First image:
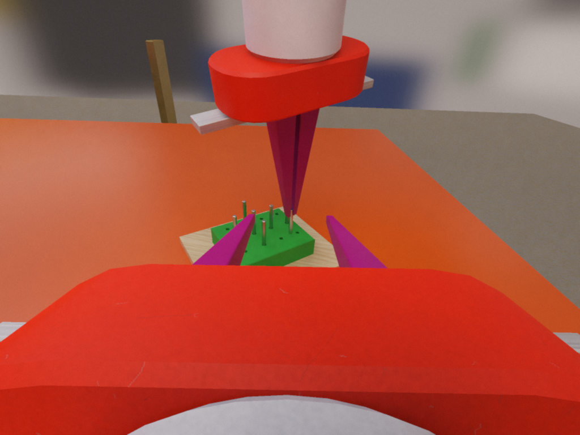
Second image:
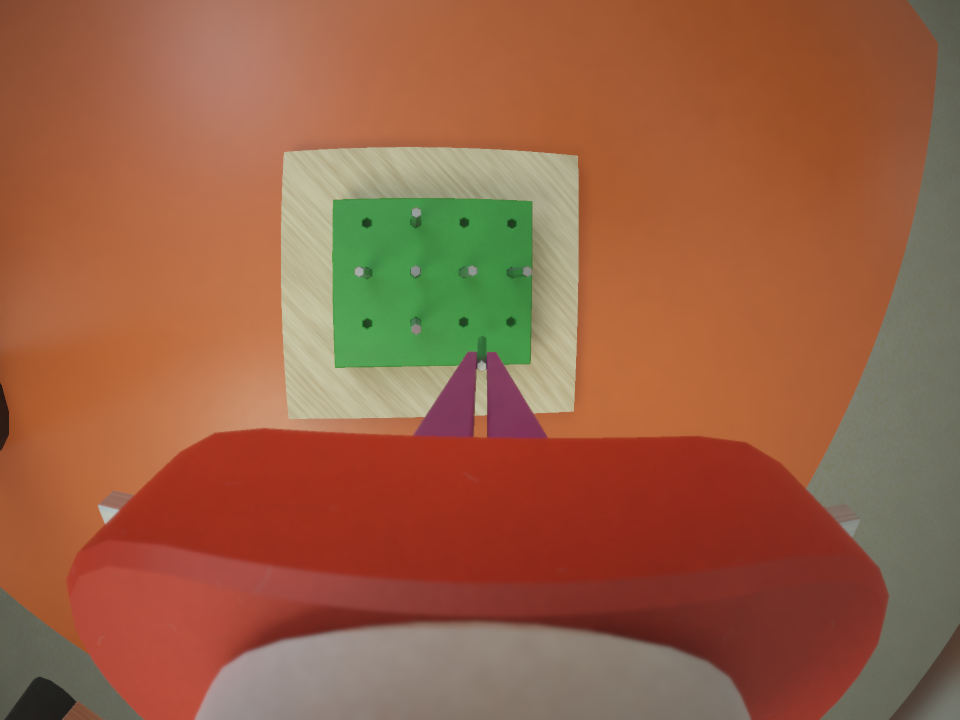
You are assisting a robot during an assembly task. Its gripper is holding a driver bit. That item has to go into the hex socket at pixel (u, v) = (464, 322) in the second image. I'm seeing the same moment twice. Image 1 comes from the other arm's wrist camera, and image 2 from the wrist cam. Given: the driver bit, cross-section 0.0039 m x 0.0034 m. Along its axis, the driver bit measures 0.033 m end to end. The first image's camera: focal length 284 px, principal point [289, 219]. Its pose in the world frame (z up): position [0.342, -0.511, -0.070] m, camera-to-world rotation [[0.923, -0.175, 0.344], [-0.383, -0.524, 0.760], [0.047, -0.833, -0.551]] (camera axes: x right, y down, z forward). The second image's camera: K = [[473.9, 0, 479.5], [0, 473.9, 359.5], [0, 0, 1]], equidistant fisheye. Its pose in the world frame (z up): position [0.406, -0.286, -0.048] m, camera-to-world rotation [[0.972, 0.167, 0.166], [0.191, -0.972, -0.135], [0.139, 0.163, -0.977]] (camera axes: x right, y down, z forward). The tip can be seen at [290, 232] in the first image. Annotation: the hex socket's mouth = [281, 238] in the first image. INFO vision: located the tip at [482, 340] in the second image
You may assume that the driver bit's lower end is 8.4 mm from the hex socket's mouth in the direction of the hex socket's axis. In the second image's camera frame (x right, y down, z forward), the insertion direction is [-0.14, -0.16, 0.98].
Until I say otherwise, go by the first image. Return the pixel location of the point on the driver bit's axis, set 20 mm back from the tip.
[290, 218]

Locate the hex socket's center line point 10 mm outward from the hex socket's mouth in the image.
[281, 230]

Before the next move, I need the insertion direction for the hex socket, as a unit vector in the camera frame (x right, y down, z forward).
[-0.05, 0.83, 0.55]

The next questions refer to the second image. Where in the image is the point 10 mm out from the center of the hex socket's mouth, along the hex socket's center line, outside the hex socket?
[466, 324]

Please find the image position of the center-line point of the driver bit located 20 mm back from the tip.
[481, 355]

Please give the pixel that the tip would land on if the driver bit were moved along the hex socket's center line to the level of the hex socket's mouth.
[479, 337]

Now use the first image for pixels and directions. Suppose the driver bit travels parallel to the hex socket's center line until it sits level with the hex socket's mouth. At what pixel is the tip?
[290, 239]

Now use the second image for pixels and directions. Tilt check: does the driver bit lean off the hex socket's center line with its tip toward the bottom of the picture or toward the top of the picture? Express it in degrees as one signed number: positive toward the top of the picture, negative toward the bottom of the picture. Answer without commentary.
9

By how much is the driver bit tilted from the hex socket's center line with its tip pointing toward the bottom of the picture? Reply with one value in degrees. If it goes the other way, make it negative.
-9

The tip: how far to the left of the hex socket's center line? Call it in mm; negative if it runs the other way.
-6.4

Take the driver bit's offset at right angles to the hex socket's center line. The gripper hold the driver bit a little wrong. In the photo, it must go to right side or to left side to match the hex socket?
Left side

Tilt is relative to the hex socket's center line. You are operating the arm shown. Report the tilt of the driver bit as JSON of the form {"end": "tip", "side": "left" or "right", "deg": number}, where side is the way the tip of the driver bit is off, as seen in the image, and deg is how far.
{"end": "tip", "side": "right", "deg": 8}

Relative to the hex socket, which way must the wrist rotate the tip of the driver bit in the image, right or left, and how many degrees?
Left, 8 degrees

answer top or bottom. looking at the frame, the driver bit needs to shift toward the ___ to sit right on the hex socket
top

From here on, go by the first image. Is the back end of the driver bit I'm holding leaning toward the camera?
Yes.

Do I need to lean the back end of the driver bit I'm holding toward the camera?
No.
